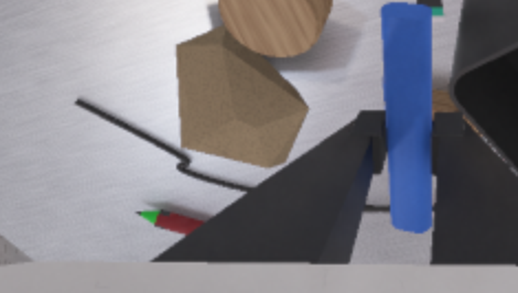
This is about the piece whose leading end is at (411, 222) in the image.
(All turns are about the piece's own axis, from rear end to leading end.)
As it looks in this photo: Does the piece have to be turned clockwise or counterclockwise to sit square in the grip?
Counterclockwise
